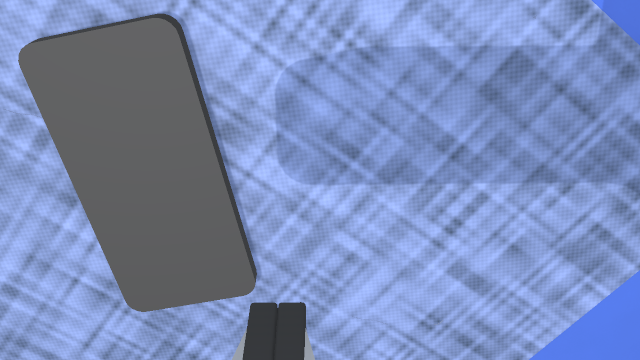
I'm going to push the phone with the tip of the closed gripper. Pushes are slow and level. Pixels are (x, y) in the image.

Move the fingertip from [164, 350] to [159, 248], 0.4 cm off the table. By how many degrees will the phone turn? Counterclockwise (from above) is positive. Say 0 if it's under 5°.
0

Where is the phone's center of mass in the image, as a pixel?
[151, 179]
